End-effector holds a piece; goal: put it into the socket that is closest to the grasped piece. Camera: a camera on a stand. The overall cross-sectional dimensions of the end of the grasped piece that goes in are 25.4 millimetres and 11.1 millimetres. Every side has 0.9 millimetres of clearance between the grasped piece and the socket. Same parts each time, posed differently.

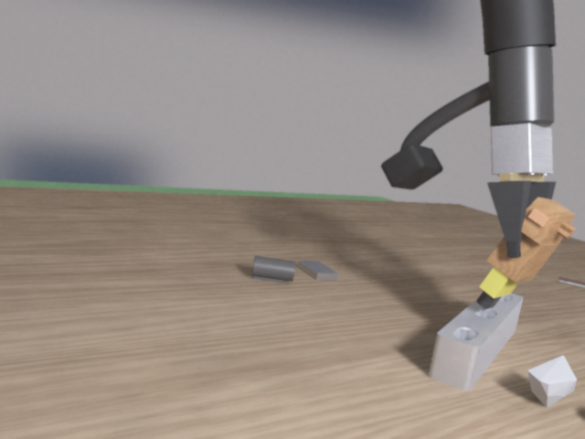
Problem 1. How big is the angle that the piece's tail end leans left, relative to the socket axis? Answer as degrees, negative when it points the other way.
-22
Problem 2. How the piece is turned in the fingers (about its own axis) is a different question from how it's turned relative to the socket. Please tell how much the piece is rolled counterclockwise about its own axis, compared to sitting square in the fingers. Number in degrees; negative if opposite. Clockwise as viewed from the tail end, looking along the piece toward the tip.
-1
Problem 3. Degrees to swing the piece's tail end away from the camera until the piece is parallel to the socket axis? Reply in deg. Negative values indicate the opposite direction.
+2
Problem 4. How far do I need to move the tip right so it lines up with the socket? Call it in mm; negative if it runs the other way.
+2.6
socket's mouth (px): (486, 313)
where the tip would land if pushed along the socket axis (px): (483, 312)
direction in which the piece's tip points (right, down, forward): [-0.49, 0.82, 0.31]

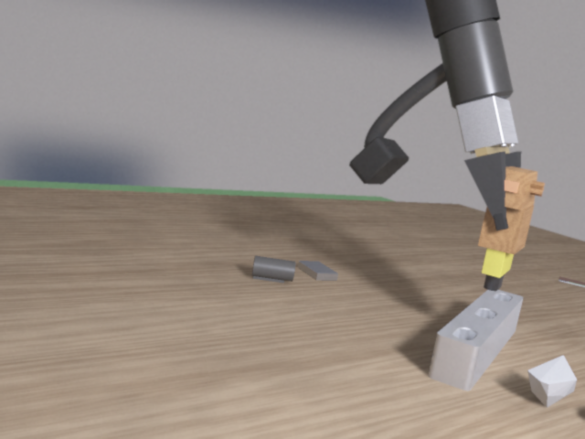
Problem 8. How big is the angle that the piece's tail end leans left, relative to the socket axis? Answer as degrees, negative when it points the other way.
0
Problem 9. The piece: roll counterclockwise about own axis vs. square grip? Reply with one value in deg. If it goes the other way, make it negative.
0
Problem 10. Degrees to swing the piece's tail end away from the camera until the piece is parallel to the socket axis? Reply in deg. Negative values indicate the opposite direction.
0
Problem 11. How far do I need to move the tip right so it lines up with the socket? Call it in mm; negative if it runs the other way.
0.0
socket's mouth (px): (486, 313)
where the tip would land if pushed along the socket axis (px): (486, 313)
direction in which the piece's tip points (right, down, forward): [-0.16, 0.97, 0.19]

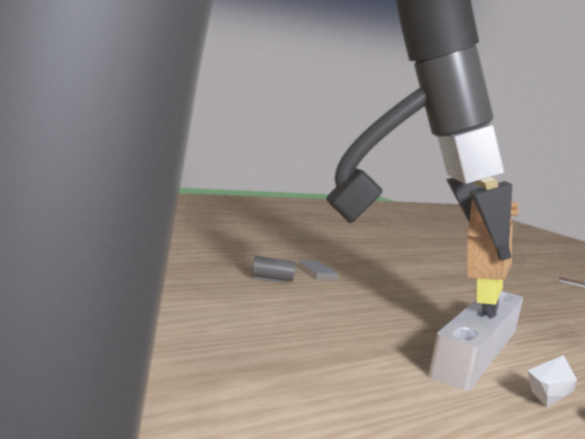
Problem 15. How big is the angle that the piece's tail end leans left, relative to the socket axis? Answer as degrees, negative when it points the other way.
+11
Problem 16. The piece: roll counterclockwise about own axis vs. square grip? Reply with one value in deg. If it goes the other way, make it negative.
-25
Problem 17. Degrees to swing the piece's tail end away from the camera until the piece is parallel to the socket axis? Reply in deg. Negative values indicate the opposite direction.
+5
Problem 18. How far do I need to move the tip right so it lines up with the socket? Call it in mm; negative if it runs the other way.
-2.3
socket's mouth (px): (486, 313)
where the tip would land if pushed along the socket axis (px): (489, 313)
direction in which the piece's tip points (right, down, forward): [0.06, 0.98, 0.21]

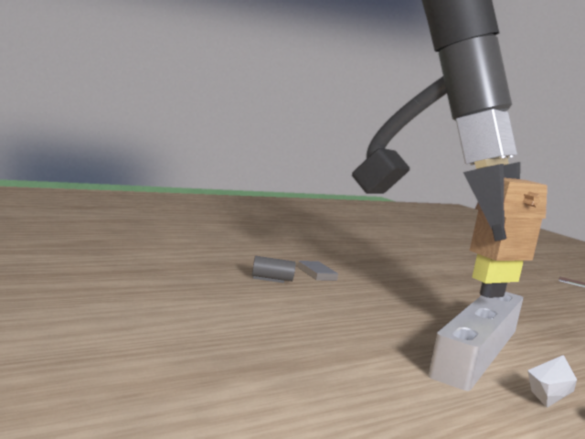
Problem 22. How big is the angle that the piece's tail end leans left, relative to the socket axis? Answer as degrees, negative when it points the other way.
0
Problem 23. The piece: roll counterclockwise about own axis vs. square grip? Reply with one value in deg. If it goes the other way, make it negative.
-27
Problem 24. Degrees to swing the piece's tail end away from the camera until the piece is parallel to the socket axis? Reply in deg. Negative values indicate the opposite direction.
0
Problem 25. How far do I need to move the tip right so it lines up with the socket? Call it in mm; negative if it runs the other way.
-1.0
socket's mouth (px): (486, 313)
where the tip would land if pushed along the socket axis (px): (488, 310)
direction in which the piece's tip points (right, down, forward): [-0.16, 0.97, 0.19]

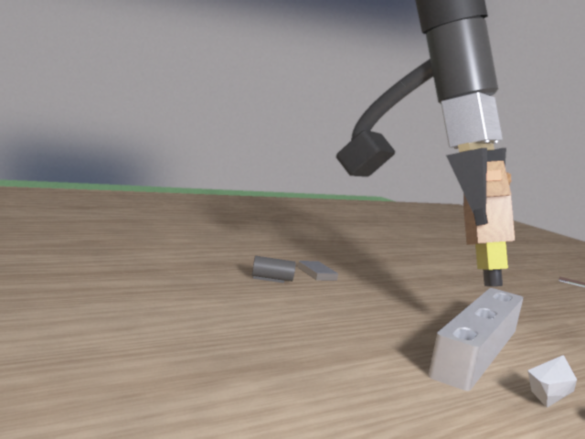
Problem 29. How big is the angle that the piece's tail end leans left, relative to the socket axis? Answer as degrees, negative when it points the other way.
+17
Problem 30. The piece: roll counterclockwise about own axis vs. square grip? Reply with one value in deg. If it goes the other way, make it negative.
+26
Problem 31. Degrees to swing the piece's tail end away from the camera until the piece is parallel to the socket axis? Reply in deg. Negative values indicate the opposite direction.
-11
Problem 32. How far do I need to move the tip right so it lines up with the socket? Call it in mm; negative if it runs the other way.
-0.6
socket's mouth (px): (486, 313)
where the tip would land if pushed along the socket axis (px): (486, 315)
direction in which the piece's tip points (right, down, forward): [0.07, 1.00, -0.07]

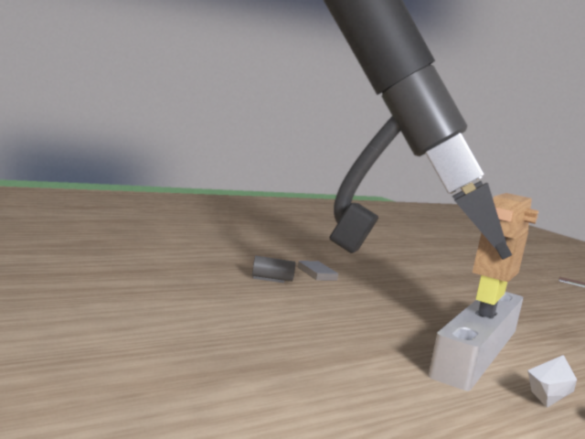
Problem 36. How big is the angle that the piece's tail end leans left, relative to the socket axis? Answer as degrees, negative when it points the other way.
0
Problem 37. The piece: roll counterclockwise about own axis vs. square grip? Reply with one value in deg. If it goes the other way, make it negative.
-16
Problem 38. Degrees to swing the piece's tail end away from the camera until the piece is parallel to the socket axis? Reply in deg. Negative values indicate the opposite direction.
0
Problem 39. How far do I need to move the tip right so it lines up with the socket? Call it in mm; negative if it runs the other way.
-0.2
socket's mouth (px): (486, 313)
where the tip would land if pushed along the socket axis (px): (486, 313)
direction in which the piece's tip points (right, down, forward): [-0.16, 0.97, 0.19]

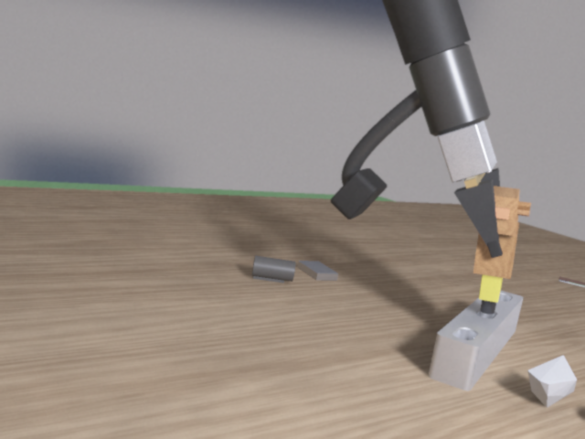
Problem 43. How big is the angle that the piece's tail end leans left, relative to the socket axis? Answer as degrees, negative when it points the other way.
+5
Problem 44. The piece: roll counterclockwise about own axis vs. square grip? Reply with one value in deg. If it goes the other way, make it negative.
0
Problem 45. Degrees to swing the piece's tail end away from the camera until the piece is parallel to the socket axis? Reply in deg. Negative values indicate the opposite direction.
+4
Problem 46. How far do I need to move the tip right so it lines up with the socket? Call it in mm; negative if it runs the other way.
-0.5
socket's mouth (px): (486, 313)
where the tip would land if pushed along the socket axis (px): (486, 314)
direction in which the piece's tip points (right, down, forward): [-0.07, 0.97, 0.23]

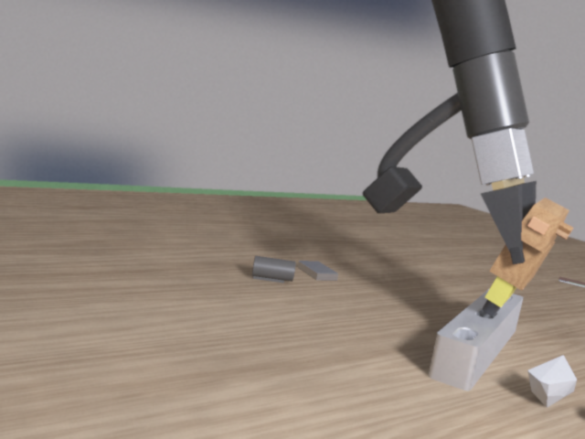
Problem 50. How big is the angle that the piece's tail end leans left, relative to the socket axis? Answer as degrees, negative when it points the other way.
-16
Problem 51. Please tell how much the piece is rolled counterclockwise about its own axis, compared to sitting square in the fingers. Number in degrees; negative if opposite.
0
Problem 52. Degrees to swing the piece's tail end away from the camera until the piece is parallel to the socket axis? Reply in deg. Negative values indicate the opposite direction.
+5
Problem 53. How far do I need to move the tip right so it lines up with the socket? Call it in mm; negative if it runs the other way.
-2.3
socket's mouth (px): (486, 313)
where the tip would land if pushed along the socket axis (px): (489, 314)
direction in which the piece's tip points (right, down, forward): [-0.39, 0.85, 0.35]
